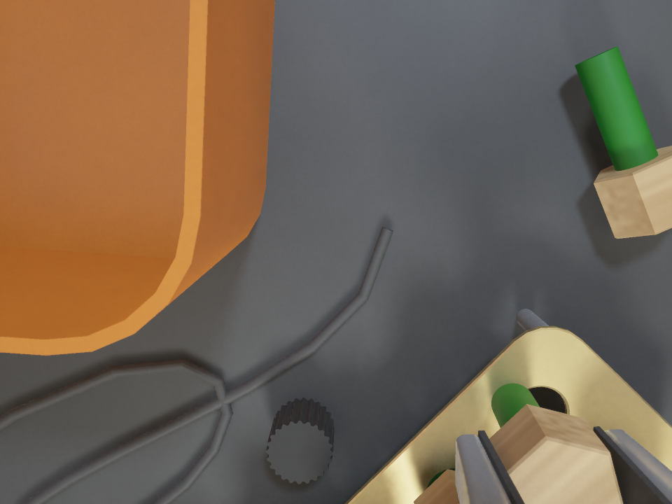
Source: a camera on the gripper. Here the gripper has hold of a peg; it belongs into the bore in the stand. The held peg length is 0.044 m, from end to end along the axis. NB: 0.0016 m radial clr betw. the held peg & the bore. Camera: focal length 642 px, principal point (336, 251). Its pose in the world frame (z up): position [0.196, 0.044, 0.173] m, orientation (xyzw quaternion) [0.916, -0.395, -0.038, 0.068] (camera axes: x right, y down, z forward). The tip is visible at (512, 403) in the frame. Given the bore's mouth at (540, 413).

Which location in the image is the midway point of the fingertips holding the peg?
(537, 454)

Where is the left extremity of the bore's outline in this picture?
(512, 413)

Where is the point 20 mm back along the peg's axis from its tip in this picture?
(531, 438)

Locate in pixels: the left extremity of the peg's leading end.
(491, 402)

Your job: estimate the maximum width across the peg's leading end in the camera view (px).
43 px

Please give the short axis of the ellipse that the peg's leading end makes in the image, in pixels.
40 px

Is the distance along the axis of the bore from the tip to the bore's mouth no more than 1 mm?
yes

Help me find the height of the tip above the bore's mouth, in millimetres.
0.4 mm

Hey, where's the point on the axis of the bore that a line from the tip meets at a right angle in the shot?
(540, 414)

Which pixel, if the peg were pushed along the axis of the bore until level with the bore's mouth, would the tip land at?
(512, 402)

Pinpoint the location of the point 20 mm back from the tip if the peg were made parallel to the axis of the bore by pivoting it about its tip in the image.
(536, 439)

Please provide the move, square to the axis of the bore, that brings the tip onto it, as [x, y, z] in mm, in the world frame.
[2.8, -7.1, 0.0]

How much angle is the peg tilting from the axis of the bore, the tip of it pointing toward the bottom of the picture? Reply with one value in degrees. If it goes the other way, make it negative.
0.6

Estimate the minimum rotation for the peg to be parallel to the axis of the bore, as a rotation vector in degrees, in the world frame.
[3, 2, 0]

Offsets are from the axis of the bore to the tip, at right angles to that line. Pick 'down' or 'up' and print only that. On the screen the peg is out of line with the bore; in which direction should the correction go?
down

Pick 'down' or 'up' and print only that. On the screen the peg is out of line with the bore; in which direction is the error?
up

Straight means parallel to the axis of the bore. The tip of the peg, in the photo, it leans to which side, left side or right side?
right

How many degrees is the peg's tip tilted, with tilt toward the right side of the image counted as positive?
3.1°

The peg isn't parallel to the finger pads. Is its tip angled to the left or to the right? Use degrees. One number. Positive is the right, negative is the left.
5.8

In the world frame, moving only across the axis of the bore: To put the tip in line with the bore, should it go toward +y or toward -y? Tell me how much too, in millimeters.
-y, 7.1 mm

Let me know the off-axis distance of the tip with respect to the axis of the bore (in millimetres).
7.6 mm
